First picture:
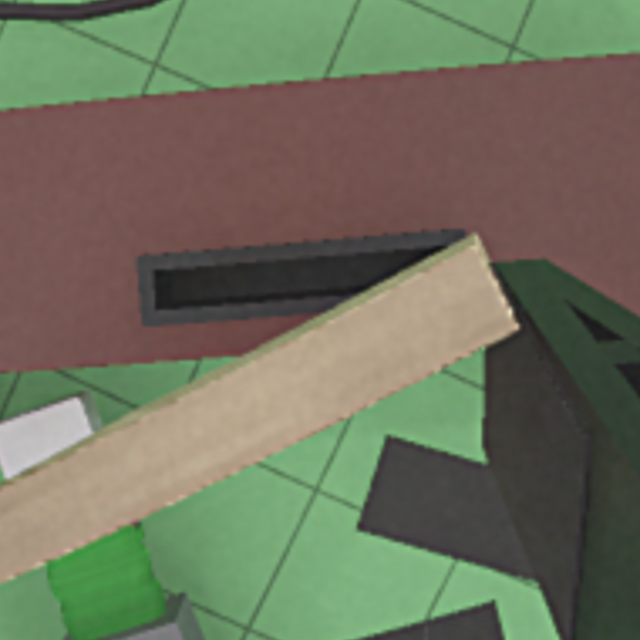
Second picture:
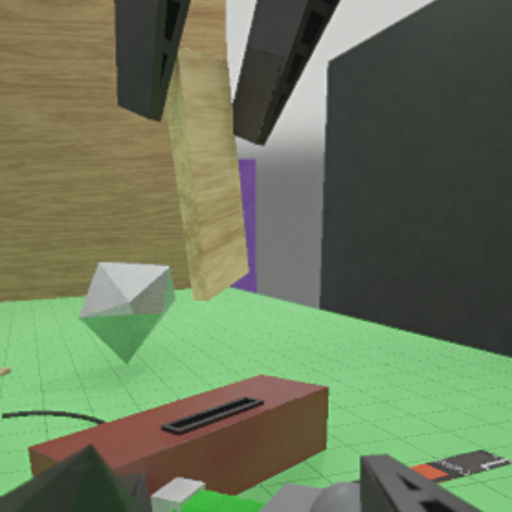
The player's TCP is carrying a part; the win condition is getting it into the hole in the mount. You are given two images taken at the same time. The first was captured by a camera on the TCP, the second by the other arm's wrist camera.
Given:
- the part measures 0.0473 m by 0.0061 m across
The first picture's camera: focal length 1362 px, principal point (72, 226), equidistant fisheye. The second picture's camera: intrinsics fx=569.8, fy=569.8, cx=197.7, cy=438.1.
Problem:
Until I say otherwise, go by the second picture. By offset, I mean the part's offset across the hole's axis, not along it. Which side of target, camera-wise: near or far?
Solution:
Near.

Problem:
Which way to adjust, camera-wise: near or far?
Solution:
Far.

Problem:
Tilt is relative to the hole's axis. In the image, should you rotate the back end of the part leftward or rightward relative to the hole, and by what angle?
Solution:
Rightward, 5°

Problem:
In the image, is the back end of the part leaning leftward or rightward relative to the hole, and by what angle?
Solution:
Leftward, 5°

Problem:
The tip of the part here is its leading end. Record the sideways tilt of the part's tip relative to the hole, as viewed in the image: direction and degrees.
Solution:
Right, 5°

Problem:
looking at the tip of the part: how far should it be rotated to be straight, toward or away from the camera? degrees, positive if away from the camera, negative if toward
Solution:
-5°

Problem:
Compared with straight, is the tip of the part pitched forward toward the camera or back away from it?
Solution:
The tip is pitched back away from the camera.

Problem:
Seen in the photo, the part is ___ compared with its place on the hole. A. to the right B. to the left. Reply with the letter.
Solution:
A

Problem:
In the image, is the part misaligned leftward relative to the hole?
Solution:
No

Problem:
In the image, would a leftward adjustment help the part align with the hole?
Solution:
Yes
